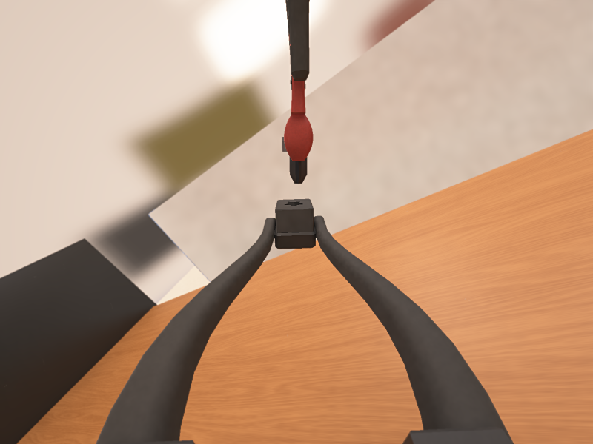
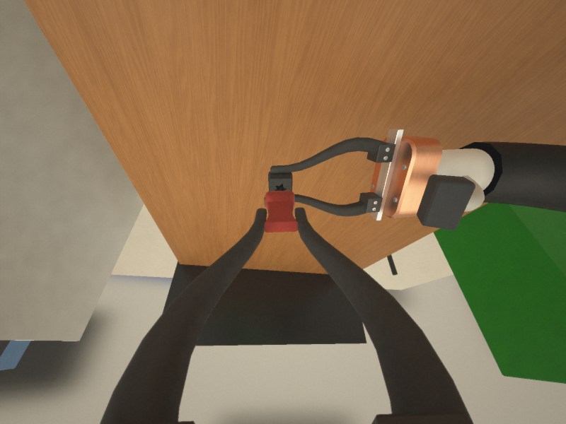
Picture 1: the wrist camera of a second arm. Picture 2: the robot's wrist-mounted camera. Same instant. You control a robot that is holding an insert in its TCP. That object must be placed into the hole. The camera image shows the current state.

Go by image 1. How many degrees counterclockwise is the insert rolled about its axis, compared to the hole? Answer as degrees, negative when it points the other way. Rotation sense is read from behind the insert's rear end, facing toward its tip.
0
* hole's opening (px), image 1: (294,203)
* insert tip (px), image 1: (298,183)
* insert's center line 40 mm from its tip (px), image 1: (297,101)
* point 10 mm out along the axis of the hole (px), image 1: (293,186)
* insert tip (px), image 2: (279,190)
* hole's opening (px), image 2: (280,189)
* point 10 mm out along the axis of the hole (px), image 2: (280,192)
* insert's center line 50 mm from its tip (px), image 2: (280,215)
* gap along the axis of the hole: 12 mm
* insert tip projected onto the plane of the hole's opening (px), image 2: (279,186)
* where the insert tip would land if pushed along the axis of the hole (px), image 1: (298,203)

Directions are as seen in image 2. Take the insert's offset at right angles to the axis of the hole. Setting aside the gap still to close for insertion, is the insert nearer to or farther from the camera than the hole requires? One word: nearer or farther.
nearer

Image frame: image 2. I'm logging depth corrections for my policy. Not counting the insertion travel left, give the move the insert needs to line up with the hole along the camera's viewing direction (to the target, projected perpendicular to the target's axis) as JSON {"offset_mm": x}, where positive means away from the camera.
{"offset_mm": 3}

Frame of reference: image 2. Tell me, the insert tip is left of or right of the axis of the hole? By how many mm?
left, 1 mm

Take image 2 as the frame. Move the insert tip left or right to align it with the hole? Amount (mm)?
right, 1 mm
